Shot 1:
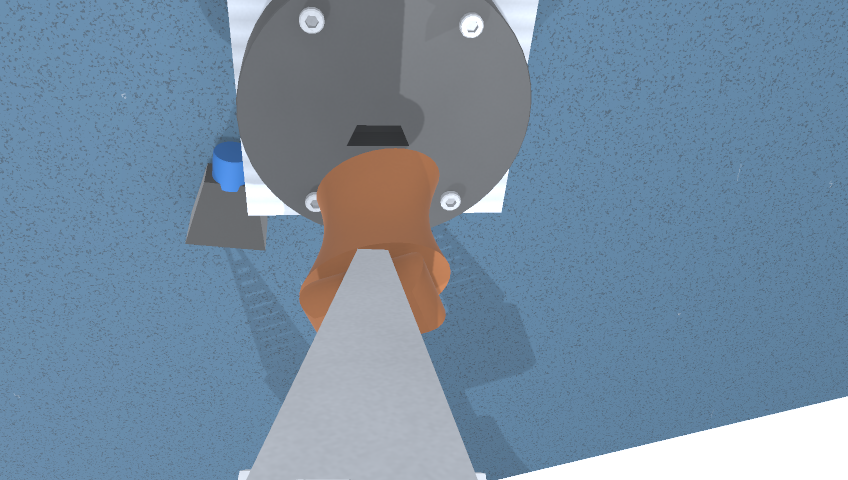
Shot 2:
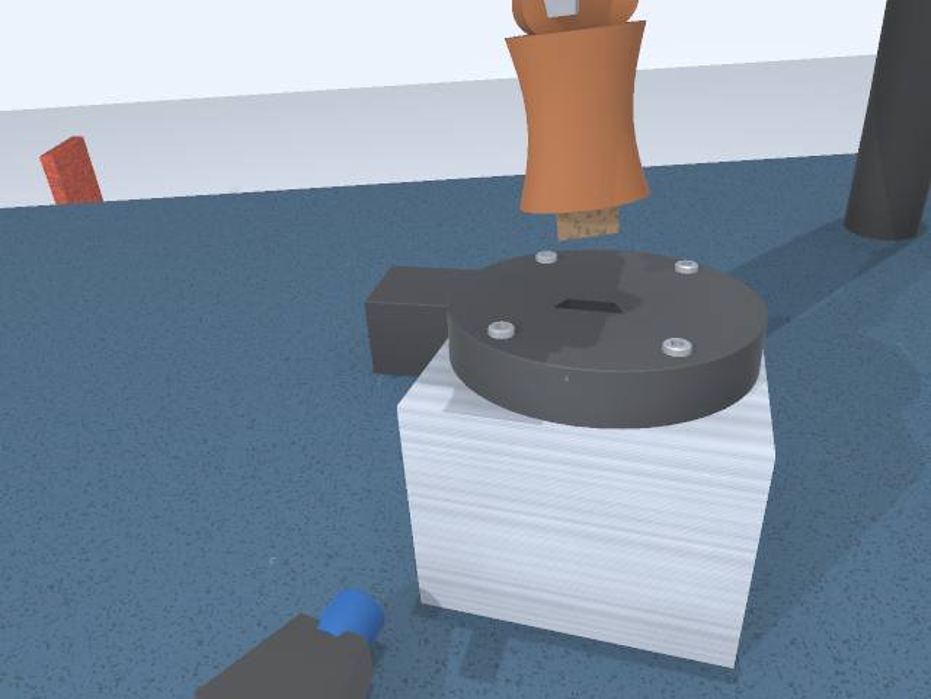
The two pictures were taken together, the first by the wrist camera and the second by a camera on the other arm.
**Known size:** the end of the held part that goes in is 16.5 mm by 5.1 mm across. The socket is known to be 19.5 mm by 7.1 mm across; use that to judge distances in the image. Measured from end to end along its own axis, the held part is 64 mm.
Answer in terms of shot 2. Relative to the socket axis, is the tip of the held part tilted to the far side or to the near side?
near side

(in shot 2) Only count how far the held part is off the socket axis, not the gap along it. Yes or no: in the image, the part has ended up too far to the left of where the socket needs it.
Yes

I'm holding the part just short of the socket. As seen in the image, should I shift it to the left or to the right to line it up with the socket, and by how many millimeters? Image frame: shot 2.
To the right, 1.7 mm

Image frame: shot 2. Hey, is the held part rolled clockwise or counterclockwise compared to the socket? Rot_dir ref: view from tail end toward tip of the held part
counterclockwise

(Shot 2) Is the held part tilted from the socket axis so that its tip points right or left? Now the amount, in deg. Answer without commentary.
5° right

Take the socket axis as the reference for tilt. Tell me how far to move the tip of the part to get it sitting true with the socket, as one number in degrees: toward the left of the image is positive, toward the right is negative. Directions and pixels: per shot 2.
5°

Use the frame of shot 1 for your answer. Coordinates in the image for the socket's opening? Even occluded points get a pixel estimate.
(378, 135)

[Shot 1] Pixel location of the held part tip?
(378, 169)

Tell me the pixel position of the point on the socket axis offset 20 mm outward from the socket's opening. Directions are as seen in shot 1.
(384, 169)

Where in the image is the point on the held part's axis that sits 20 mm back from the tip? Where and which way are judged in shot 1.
(376, 208)

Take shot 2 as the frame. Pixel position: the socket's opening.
(589, 305)

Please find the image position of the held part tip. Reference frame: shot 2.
(586, 234)

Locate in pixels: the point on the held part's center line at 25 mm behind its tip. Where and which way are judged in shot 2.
(581, 139)

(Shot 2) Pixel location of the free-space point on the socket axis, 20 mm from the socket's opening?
(592, 236)

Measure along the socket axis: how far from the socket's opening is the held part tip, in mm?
20.5 mm

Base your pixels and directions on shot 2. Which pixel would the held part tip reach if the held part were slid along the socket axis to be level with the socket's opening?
(583, 305)

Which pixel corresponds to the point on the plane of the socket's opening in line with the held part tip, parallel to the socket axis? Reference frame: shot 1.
(372, 135)
